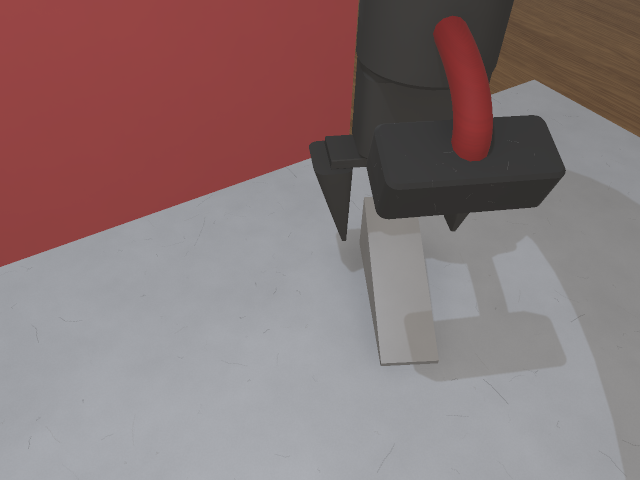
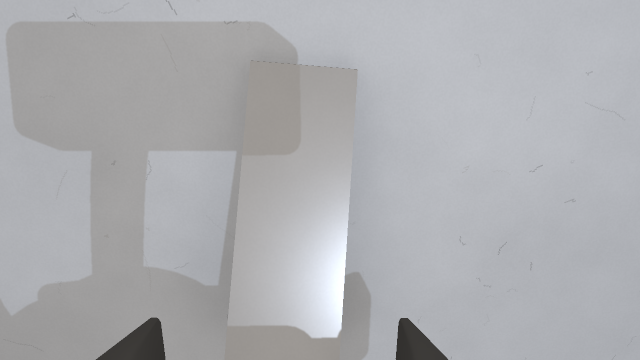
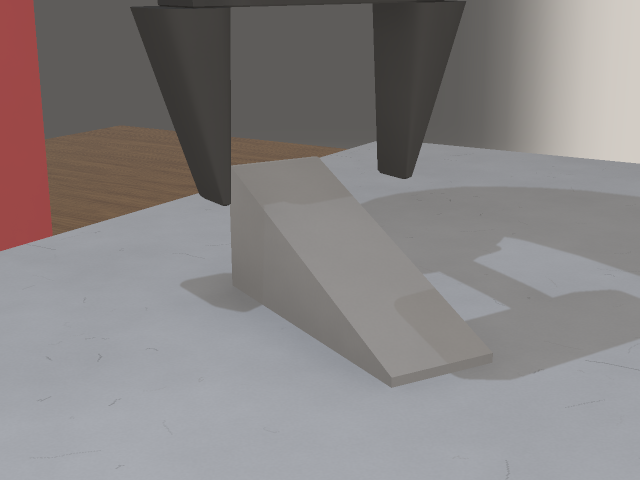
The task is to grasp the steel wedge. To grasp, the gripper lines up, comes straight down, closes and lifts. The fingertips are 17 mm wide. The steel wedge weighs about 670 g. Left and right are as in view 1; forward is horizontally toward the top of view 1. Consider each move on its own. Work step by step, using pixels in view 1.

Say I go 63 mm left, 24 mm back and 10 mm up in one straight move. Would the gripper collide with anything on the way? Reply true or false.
Path of the gripper's tip: (396, 228) to (297, 242)
Height above the table: 39 mm to 49 mm
Nothing is in the way.
Answer: false

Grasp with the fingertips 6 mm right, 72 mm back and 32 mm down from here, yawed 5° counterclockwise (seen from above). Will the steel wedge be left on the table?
Open fingertips: (356, 361) and (465, 339)
Their height above the table: 7 mm
Way in: clear.
The fingers overlap it by 3 mm from their tips.
They meet a corner or a slope.
That's too steep for friction to hold.
Answer: Yes

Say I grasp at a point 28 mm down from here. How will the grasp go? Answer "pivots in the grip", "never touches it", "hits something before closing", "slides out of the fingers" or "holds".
Open fingertips: (341, 262) and (439, 253)
Their height above the table: 11 mm
Way in: clear.
The fingers overlap it by 27 mm from their tips.
Width at the pads: 35 mm
Once gripped, the pads press on it head-on.
Weight: about 670 g
Center of mass: (393, 265), 11 mm horizontally from the middle of where it's gripped
The pads can hold that.
Answer: holds
